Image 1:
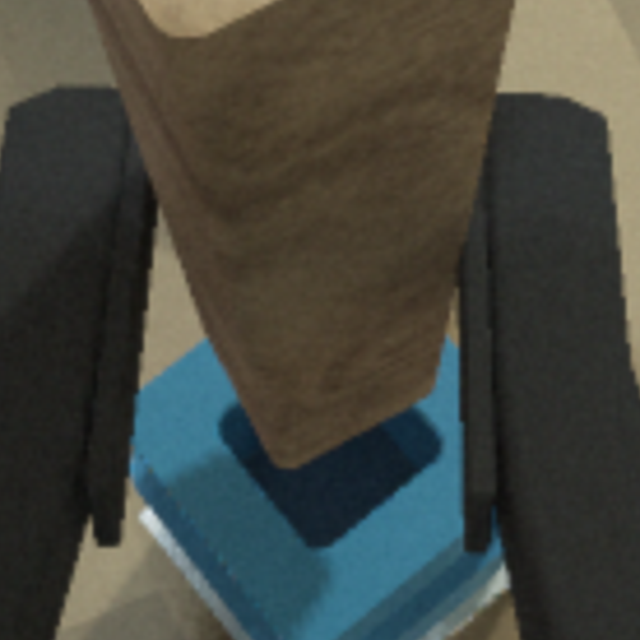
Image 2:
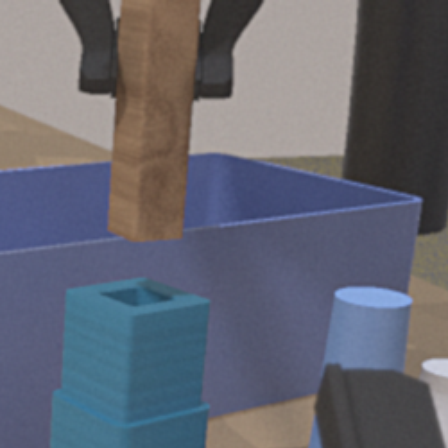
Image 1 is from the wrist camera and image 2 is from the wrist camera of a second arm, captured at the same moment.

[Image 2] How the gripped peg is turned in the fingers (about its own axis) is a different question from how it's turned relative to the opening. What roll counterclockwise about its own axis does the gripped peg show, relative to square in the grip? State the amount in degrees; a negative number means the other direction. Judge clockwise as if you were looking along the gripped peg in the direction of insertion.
+29
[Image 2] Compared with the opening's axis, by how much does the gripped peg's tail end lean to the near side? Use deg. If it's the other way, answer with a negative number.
0
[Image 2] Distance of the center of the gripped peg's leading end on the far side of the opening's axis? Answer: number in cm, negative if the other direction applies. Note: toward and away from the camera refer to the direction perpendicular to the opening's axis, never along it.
-0.34
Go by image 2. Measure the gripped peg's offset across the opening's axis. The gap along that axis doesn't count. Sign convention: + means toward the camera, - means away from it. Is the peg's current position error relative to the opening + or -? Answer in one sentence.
The error is +.
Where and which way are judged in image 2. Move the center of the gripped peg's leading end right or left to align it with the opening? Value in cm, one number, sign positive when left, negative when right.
+0.06
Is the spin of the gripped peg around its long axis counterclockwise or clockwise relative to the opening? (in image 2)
clockwise
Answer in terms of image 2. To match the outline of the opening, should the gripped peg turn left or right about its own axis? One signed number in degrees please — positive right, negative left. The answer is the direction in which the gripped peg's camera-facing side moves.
+11
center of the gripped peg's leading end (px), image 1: (318, 352)
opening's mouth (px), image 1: (329, 436)
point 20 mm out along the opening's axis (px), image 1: (324, 386)
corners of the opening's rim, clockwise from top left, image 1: (209, 424), (341, 319), (449, 448), (316, 558)
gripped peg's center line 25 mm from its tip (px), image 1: (310, 261)
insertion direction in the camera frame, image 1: [0.00, 0.30, 0.96]
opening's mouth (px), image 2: (137, 295)
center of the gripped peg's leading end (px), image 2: (144, 234)
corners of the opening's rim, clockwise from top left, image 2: (97, 292), (141, 285), (178, 298), (133, 306)
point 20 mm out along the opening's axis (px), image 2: (143, 208)
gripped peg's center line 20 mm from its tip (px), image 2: (150, 142)
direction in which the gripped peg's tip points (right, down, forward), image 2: [-0.03, 0.93, 0.36]
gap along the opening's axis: 1.51 cm
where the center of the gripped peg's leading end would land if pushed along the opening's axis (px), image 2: (140, 299)
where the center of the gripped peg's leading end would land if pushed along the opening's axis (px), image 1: (322, 393)
